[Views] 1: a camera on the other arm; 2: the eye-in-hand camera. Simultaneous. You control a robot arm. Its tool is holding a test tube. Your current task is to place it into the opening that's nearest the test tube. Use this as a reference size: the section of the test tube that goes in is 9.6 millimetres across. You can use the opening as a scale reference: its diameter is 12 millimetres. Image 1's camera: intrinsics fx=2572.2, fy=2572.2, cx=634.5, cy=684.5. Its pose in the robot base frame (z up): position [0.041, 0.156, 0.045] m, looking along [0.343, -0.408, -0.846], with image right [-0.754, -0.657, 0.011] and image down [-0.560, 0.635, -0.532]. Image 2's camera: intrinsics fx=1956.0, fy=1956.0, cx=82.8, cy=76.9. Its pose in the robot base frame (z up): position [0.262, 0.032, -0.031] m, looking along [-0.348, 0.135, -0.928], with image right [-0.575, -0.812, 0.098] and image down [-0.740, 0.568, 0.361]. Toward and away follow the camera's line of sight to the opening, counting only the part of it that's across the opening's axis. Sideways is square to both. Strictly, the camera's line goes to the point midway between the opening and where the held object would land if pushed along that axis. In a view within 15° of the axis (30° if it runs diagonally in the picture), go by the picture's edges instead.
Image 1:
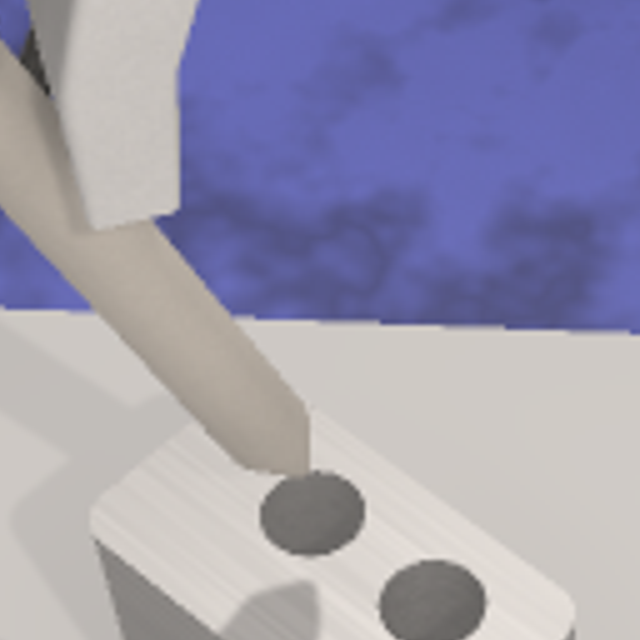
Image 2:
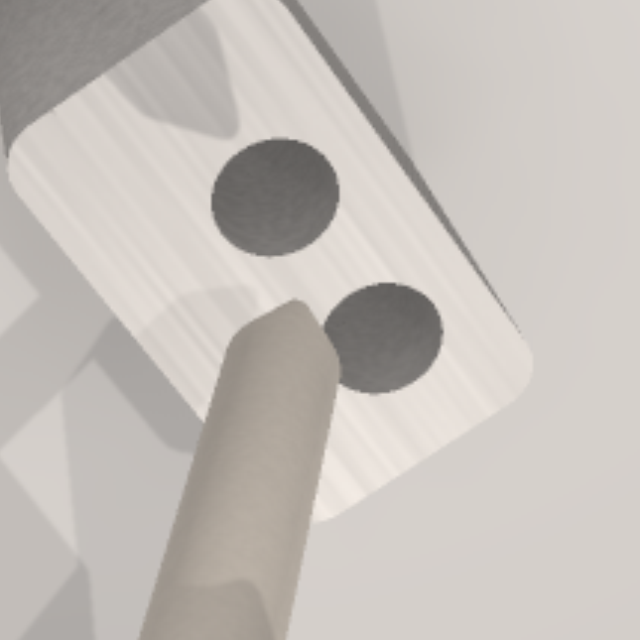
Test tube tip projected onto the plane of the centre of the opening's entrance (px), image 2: [266, 239]
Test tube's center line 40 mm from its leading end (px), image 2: [218, 615]
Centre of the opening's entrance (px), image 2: [275, 198]
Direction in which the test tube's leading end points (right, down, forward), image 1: [0.29, 0.38, 0.88]
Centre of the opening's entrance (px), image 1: [312, 513]
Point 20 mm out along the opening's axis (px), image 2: [320, 299]
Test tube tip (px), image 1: [300, 468]
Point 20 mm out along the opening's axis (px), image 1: [294, 403]

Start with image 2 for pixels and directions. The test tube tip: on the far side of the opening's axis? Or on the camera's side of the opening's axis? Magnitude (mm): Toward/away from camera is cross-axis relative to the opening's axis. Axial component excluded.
Far side, 3.6 mm

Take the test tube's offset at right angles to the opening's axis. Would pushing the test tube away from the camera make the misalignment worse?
Yes
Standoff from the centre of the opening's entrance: 14.2 mm
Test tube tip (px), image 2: [296, 311]
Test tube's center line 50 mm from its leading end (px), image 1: [80, 216]
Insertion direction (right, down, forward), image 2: [-0.10, -0.36, 0.93]
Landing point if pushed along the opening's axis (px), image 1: [312, 544]
